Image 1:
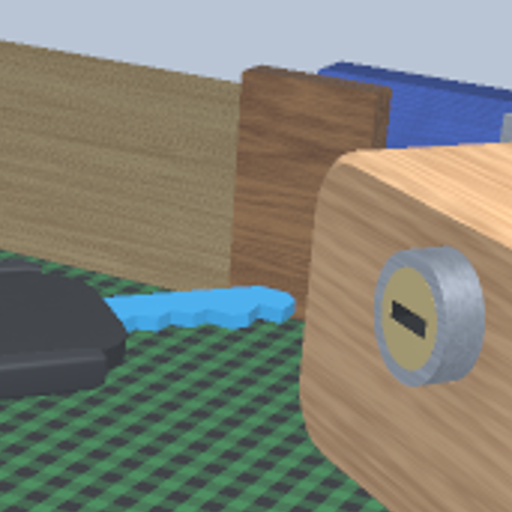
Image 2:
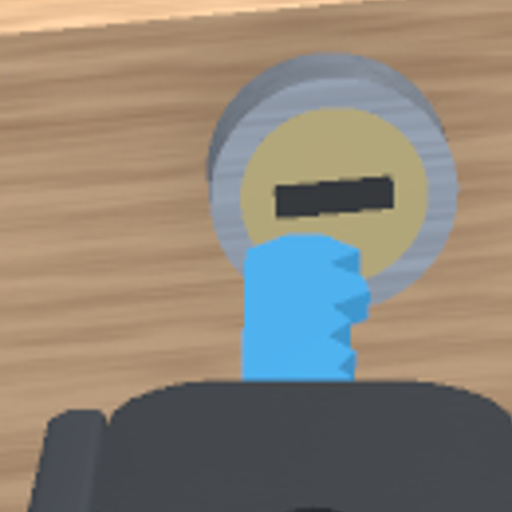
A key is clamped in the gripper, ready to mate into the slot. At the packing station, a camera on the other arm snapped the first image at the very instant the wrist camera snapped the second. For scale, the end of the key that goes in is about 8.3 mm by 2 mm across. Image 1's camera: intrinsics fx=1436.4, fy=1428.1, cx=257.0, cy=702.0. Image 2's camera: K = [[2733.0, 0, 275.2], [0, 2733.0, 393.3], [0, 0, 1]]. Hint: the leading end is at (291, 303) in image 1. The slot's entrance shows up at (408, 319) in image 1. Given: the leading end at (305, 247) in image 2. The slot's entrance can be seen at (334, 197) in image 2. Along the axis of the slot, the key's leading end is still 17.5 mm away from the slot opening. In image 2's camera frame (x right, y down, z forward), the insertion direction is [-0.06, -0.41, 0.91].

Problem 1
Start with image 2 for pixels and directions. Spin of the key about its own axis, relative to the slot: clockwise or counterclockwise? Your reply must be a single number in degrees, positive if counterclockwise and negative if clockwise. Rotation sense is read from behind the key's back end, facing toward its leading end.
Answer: -4
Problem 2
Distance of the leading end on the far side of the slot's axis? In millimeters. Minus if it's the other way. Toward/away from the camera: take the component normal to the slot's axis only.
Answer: -3.3
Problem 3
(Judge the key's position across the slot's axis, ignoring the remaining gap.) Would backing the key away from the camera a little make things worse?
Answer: No
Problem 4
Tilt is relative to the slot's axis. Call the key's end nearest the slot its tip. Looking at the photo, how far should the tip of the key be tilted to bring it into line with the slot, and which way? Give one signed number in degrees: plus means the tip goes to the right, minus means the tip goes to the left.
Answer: -3°
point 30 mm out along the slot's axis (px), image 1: (217, 341)
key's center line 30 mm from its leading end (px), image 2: (310, 429)
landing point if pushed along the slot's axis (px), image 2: (290, 165)
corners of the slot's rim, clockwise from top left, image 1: (393, 299), (427, 320), (424, 339), (390, 317)
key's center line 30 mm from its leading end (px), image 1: (80, 320)
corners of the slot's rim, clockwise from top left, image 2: (273, 186), (392, 174), (394, 208), (276, 219)
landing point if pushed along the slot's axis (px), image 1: (399, 291)
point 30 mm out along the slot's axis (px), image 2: (369, 352)
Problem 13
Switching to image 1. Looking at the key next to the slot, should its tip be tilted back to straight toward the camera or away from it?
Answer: Its tip should be tilted back away from the camera.
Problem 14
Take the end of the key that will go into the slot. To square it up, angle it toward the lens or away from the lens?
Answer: Away from the lens
